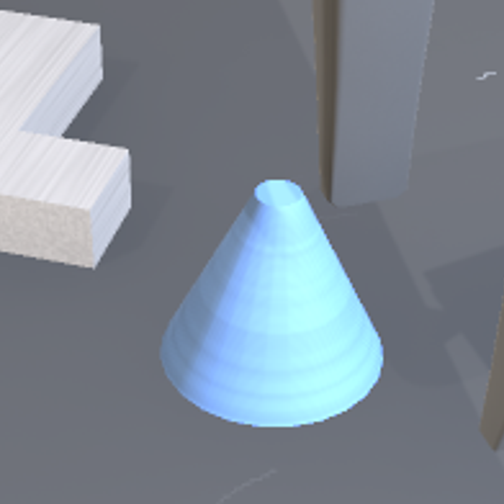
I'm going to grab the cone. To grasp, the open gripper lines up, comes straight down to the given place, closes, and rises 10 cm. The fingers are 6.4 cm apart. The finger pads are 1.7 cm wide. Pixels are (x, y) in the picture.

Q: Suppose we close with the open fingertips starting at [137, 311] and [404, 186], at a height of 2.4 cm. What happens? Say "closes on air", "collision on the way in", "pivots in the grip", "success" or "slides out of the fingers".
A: success
